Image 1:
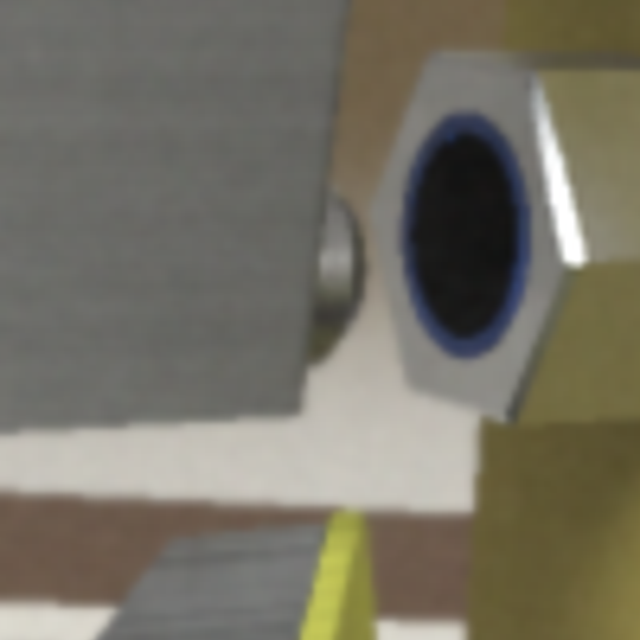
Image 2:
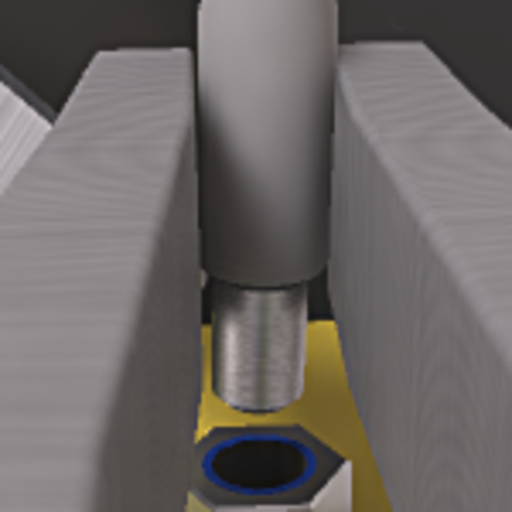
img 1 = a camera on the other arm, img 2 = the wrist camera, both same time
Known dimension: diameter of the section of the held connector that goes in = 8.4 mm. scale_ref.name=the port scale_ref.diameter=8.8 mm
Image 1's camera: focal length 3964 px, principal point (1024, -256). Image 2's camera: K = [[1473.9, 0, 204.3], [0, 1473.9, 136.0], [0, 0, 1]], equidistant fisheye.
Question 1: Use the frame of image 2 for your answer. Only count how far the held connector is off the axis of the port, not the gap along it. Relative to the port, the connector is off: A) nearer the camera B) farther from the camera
B
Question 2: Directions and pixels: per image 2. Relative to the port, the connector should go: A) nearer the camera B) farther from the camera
A
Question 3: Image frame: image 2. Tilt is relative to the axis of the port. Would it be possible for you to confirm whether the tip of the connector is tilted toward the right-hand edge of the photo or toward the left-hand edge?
It is tilted toward the left-hand edge.
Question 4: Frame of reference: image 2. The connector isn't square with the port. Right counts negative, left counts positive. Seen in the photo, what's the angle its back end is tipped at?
-2°
